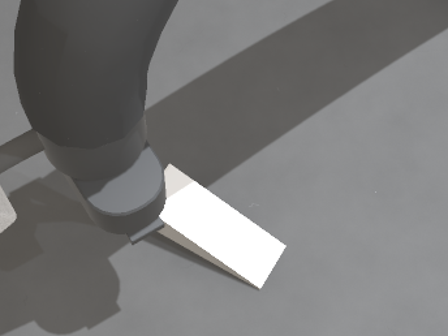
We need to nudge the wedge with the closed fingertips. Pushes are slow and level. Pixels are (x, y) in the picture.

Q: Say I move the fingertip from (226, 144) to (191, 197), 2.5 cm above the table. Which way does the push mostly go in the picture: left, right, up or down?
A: down

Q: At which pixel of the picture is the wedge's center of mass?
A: (197, 220)

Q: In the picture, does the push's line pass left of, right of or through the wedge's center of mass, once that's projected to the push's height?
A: Left of it

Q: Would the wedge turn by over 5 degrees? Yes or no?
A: Yes
